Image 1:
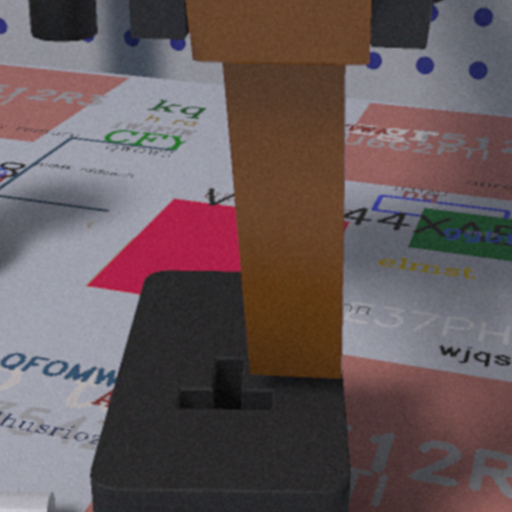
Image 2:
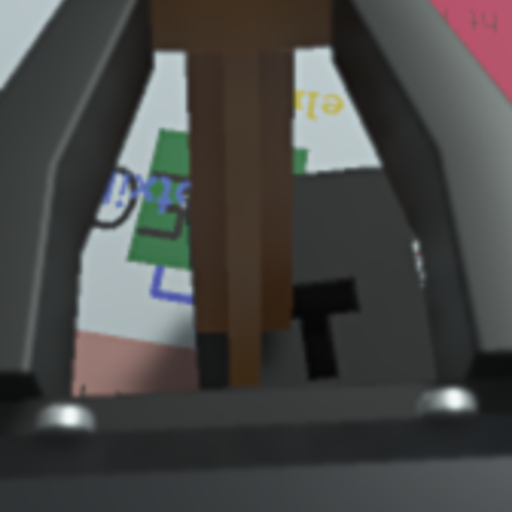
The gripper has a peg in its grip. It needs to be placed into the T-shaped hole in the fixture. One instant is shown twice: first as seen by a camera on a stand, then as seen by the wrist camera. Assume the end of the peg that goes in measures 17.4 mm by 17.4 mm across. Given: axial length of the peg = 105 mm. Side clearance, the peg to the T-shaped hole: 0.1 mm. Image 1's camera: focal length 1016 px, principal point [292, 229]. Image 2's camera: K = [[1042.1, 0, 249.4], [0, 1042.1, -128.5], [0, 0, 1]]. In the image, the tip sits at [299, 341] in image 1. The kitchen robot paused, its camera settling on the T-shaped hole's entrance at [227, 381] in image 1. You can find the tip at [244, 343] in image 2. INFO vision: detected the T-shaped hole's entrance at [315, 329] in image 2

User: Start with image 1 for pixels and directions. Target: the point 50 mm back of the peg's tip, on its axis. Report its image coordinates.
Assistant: [292, 141]

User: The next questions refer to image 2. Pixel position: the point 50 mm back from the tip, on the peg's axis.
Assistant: [241, 125]

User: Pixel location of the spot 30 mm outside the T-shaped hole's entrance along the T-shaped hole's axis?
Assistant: [320, 260]

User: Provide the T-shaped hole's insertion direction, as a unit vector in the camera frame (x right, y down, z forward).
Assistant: [0.02, 0.70, 0.71]

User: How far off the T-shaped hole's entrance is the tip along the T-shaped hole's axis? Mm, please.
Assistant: 7.3 mm

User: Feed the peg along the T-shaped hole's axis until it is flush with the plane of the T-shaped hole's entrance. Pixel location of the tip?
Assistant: [244, 358]

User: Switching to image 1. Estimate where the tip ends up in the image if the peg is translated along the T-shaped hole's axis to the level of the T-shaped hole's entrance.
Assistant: [298, 372]

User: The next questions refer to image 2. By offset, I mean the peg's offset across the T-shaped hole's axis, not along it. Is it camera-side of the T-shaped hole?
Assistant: Yes.

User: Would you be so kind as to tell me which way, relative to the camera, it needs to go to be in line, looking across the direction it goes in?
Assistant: Away from the camera

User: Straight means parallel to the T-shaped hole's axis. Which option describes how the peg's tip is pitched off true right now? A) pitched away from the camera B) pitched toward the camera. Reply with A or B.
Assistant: B

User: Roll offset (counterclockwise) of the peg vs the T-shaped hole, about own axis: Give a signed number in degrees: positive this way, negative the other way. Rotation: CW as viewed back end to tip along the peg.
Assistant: -4

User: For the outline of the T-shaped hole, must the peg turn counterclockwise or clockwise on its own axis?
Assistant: counterclockwise

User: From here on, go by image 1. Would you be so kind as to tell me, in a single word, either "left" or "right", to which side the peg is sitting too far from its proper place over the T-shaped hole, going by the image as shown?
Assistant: right

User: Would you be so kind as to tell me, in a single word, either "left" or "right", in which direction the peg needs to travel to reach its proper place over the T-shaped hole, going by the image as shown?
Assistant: left
